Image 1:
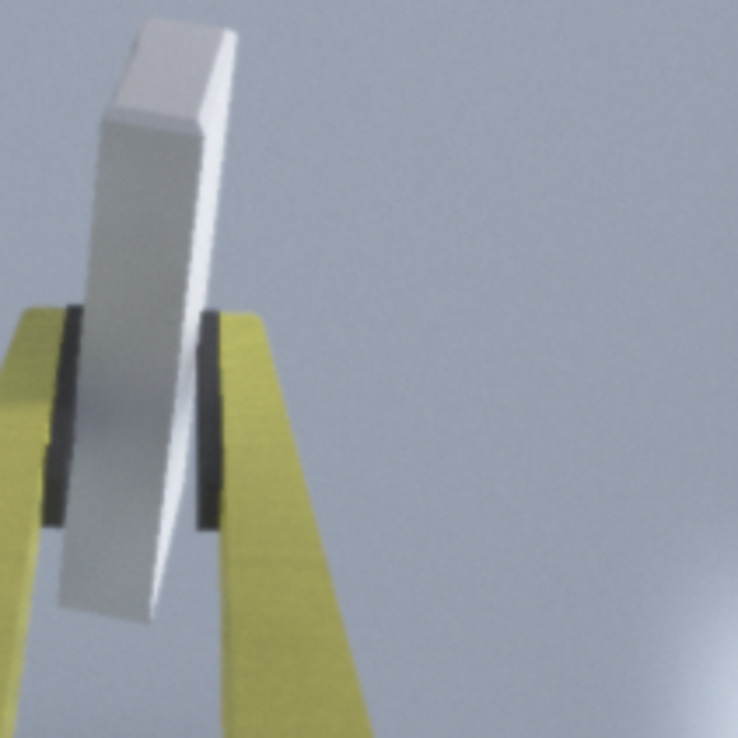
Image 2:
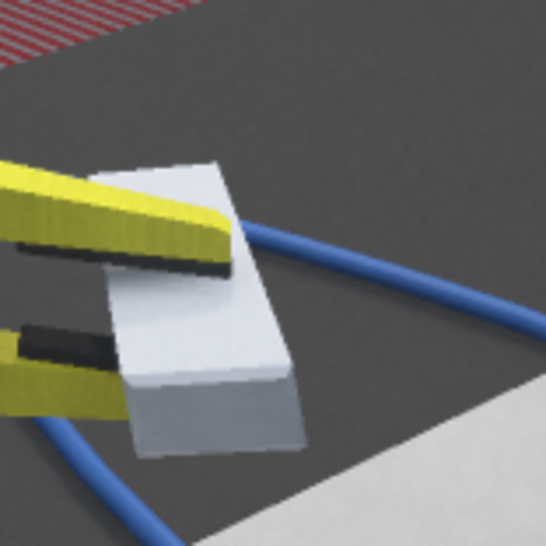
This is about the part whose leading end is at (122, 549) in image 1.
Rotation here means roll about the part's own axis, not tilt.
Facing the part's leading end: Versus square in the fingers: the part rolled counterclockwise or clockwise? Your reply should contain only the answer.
counterclockwise
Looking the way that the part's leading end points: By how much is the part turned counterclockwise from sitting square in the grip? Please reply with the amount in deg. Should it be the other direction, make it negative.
-10
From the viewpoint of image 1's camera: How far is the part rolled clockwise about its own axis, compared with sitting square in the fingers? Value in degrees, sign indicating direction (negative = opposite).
+10
